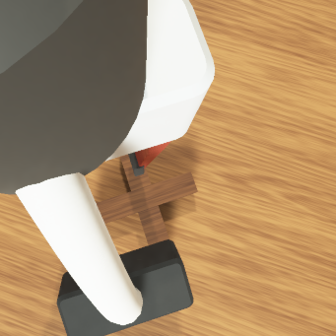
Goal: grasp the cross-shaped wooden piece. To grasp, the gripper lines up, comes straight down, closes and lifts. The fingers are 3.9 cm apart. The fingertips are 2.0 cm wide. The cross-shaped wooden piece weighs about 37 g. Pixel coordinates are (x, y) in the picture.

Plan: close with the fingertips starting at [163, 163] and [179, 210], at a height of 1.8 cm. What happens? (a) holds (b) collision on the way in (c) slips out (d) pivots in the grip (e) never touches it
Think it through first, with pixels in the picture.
Way in: clear.
The fingers overlap it by 0.6 cm from their tips.
Width at the pads: 1.6 cm
Once gripped, the pads press on it head-on.
Weight: about 37 g
Center of mass: [144, 198], 2.3 cm horizontally from the middle of where it's gripped
The pads can hold that.
Answer: a
